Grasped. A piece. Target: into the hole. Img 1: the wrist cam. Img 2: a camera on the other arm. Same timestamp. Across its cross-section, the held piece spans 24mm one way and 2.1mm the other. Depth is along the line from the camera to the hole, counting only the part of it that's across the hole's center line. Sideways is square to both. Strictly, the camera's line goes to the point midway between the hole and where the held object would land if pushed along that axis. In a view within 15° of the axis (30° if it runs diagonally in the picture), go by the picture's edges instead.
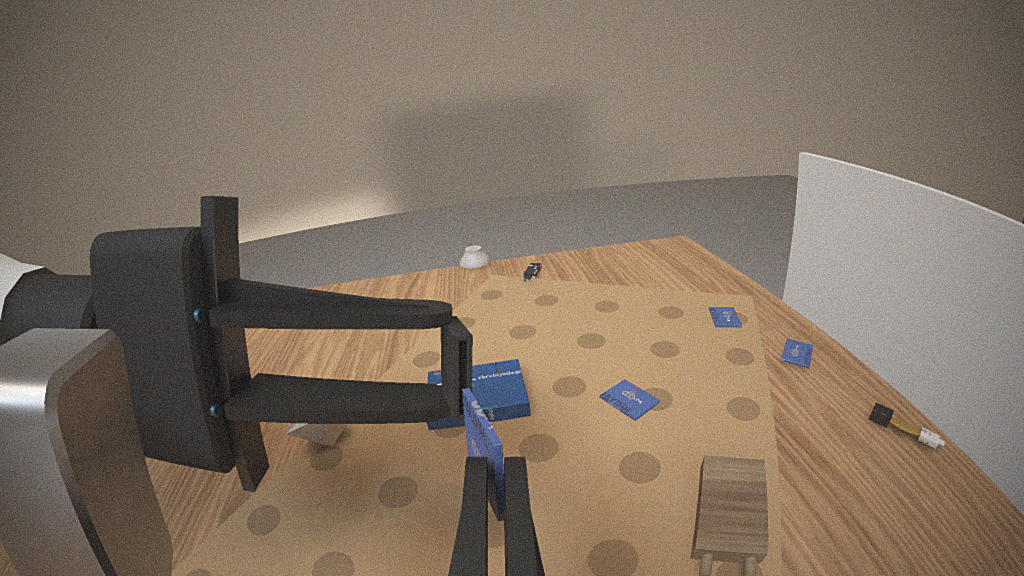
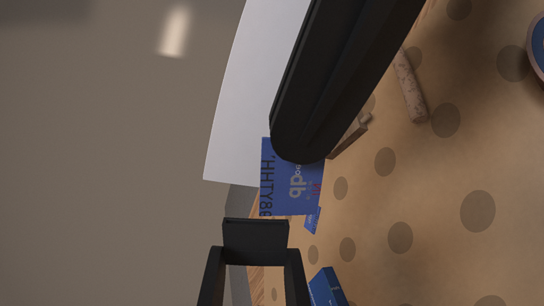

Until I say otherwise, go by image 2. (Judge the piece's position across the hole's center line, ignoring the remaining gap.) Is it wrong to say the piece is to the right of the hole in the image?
No

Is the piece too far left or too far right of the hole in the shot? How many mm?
Right, 13.0 mm

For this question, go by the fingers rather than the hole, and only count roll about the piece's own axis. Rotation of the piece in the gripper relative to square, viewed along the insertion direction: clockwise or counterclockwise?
Counterclockwise

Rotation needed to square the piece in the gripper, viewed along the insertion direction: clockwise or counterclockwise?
Clockwise

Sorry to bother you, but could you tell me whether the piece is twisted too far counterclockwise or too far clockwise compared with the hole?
Counterclockwise

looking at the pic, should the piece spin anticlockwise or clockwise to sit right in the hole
clockwise

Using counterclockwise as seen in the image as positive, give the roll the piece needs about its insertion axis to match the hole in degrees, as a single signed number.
-4

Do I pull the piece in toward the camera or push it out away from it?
Pull it in toward the camera, 1.7 mm.

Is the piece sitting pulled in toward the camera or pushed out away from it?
Pushed out away from the camera, 1.7 mm.

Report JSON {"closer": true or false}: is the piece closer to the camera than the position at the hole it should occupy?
{"closer": false}
